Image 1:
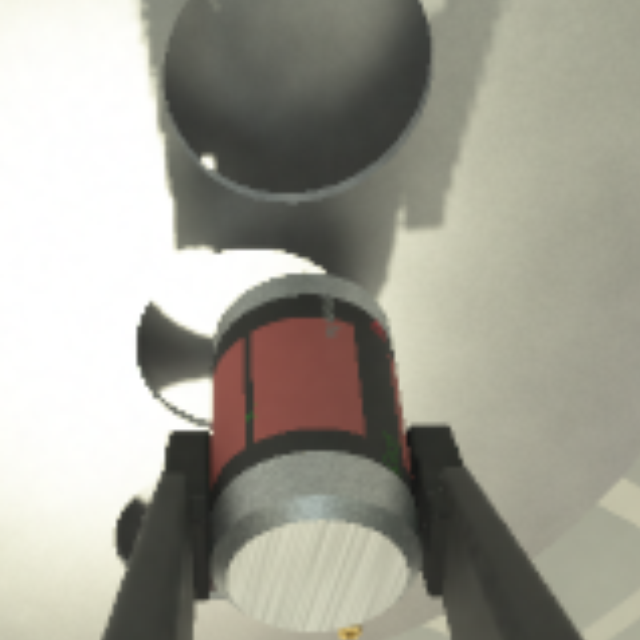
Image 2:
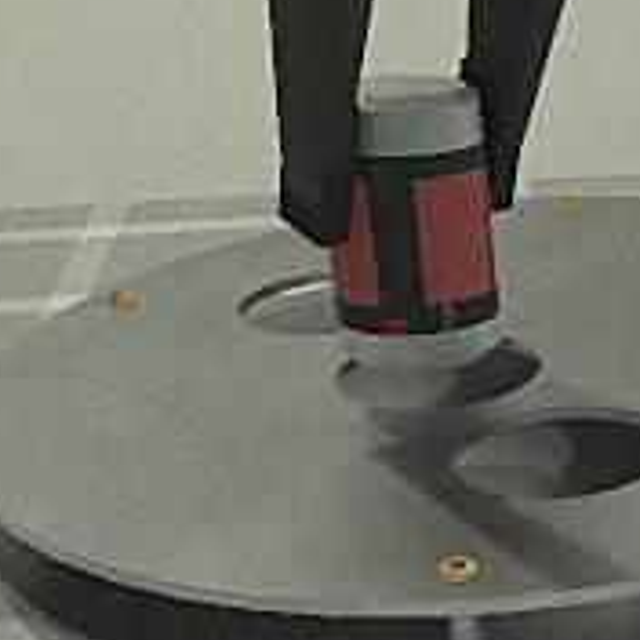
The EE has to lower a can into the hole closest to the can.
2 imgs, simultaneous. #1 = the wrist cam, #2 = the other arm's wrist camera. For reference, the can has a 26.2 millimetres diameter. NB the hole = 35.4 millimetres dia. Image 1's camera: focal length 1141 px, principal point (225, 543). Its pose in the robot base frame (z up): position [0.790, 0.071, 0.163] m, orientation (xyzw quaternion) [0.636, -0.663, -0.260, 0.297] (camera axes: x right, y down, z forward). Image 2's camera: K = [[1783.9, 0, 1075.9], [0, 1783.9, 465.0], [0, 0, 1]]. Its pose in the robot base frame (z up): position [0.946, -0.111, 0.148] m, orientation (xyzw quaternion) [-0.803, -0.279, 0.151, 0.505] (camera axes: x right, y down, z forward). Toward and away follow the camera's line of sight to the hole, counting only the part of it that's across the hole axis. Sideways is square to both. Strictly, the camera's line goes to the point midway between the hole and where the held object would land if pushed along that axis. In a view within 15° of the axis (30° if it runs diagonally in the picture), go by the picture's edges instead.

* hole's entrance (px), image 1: (247, 347)
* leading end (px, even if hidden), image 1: (300, 336)
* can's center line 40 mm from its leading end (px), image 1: (314, 544)
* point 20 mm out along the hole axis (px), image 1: (257, 430)
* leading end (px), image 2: (423, 351)
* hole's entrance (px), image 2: (439, 369)
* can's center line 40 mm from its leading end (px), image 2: (397, 119)
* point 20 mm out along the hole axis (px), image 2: (426, 264)
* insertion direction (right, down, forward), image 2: [-0.04, 0.90, 0.44]
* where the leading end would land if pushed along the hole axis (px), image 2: (429, 392)
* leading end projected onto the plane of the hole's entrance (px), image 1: (295, 306)
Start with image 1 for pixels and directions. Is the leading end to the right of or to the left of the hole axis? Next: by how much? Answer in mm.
right, 8 mm
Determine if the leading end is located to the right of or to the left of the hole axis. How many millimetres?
right, 8 mm
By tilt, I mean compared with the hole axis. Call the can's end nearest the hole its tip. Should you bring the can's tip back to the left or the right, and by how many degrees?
The left, 4°
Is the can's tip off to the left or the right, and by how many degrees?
The right, 4°
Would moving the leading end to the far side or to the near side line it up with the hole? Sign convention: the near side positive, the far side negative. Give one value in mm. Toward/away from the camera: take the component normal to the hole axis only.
-6
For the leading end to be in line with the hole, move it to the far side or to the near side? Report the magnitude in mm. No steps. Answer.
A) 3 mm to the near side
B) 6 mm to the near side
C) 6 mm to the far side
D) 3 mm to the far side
C
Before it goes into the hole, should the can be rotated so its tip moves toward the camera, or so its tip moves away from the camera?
It should be rotated so its tip moves away from the camera.
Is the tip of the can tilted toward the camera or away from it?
toward
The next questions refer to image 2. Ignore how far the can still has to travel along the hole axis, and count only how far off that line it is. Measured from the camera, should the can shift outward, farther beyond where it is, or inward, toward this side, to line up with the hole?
Outward
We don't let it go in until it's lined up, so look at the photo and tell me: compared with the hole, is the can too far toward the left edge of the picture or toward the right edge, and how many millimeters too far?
Toward the left edge, 2 mm
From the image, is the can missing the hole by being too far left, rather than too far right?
Yes
